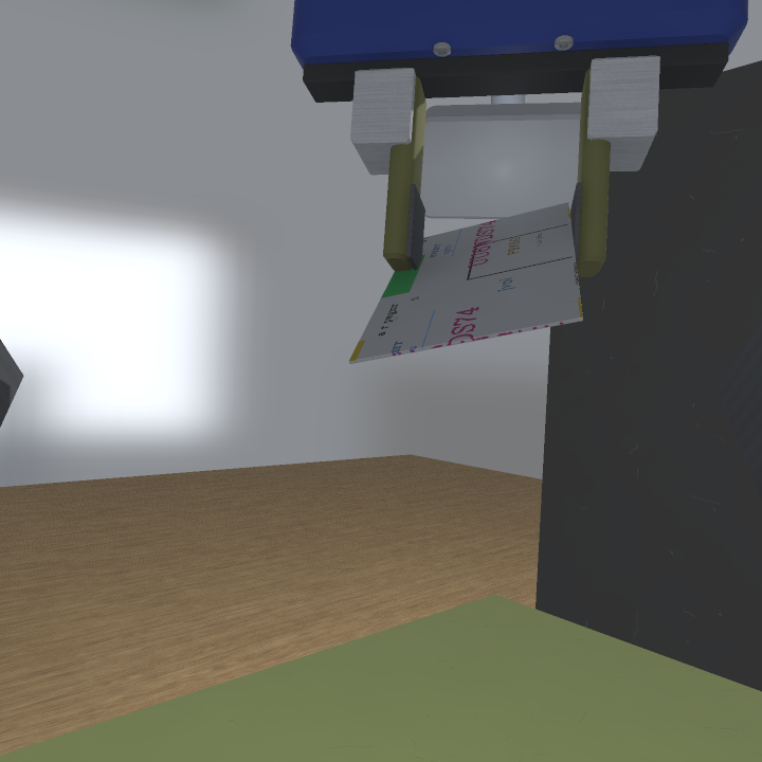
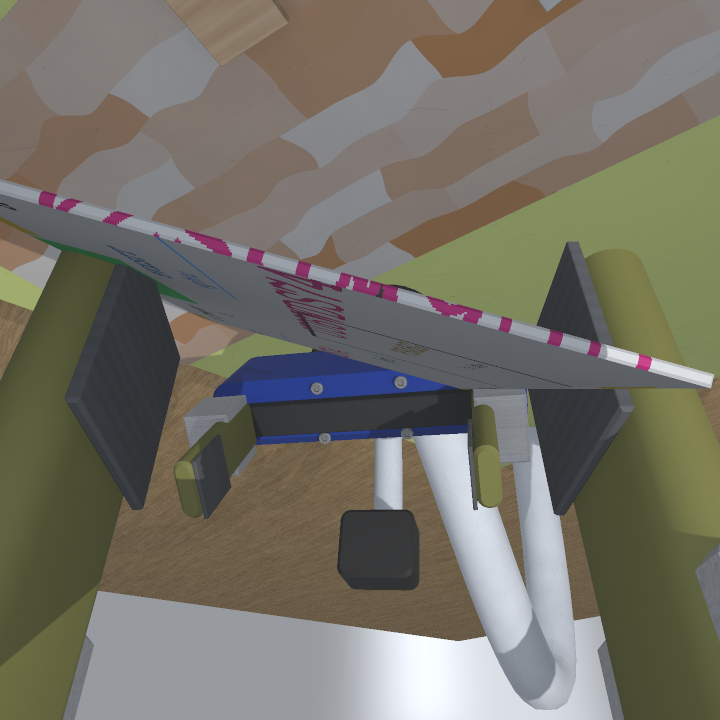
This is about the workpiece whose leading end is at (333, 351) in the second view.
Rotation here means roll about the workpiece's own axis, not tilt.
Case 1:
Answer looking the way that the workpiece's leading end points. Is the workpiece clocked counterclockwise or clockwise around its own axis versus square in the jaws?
Clockwise
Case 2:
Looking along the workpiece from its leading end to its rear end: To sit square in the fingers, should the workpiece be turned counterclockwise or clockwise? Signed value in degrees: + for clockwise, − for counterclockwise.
14
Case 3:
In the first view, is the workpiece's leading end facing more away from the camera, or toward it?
Toward
